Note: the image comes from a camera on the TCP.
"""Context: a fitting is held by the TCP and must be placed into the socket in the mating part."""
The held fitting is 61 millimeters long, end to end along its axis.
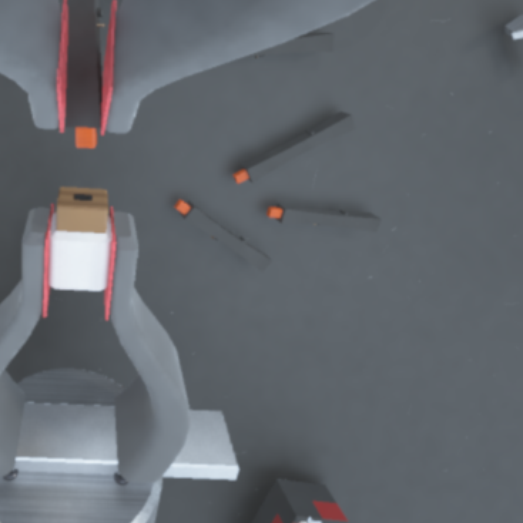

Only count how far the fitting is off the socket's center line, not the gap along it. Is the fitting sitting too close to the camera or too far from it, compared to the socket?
Too close
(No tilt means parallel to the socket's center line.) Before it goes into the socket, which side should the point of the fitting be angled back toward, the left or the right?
It should be angled back toward the left.
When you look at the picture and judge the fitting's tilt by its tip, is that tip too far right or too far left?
The tip is too far right.
